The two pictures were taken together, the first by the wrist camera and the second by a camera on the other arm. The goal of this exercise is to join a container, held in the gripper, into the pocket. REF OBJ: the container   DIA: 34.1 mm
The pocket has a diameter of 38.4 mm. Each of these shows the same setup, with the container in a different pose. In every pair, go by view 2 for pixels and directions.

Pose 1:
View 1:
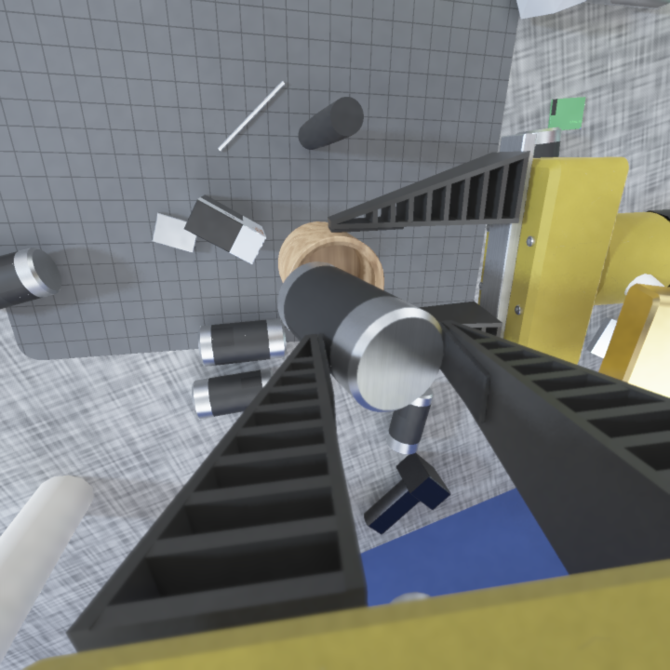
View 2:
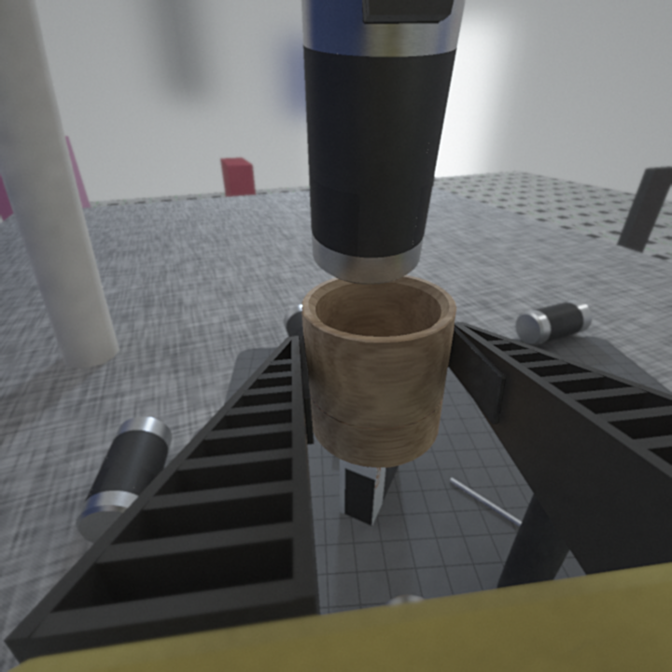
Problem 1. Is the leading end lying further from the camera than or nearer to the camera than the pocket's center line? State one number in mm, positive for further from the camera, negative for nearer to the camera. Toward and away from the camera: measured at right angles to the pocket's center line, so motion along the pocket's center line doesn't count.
12.6

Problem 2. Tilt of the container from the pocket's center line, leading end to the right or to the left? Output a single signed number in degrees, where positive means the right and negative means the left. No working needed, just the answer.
-3

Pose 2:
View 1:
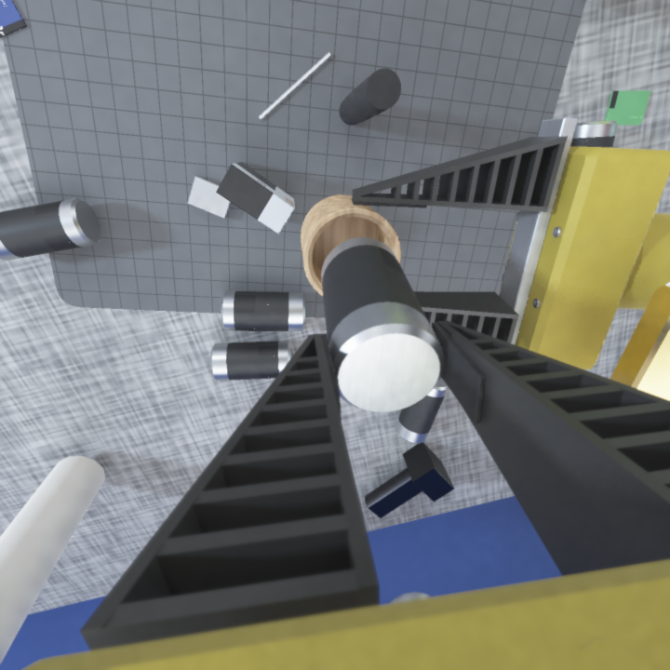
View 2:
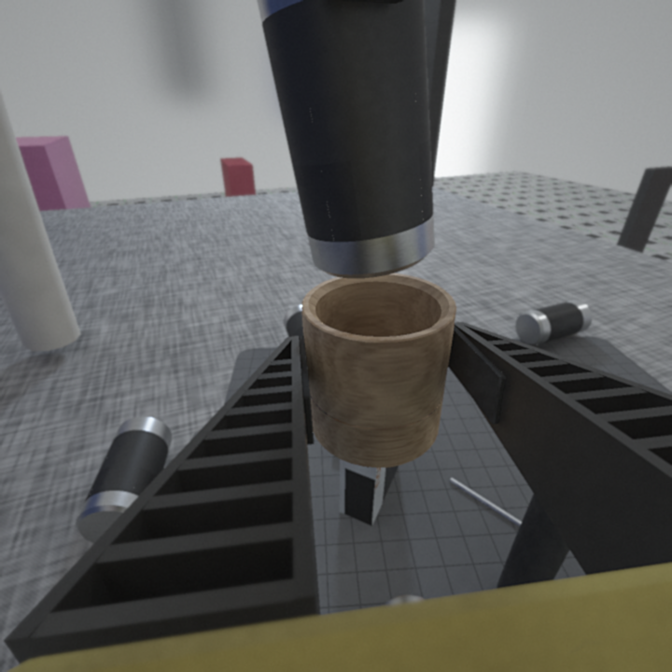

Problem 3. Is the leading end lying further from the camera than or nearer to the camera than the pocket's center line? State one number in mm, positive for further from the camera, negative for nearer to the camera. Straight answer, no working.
-1.4

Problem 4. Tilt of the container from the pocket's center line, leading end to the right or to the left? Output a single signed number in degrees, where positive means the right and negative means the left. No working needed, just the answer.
8

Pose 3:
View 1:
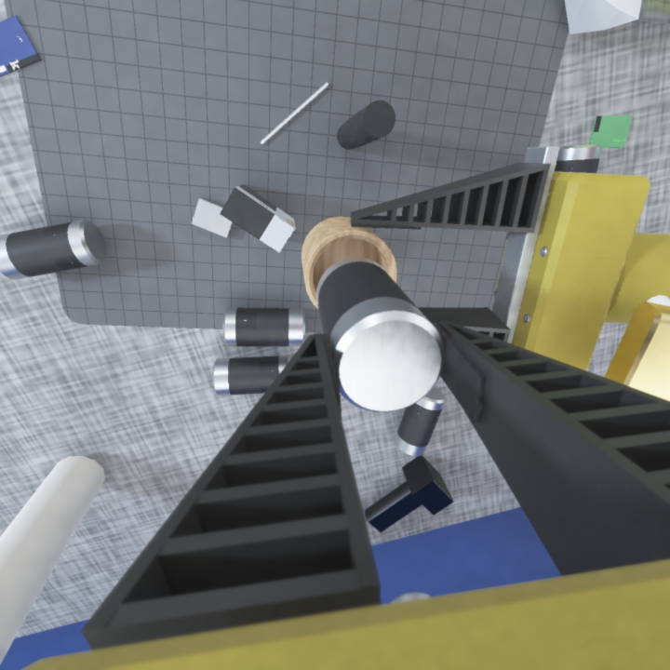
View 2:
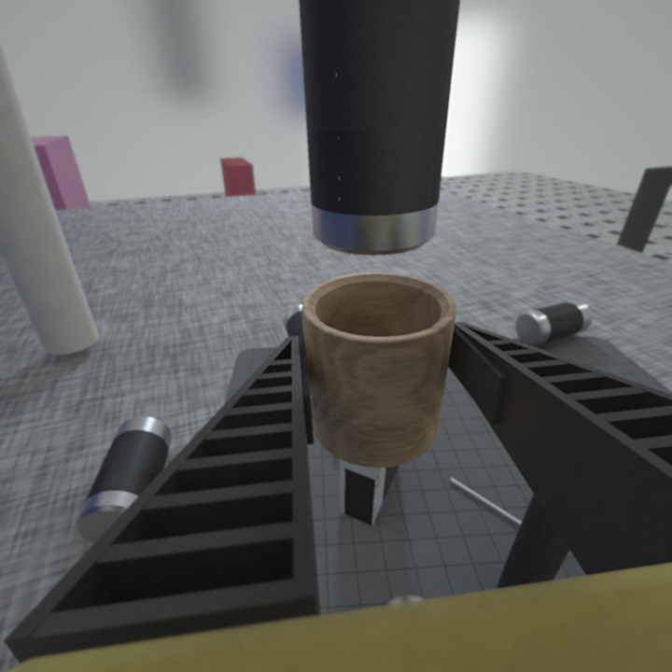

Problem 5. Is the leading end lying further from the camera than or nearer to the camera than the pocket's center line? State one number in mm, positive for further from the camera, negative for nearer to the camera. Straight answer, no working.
1.6

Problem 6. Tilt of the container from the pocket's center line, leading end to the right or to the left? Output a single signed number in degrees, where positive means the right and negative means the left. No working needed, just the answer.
0
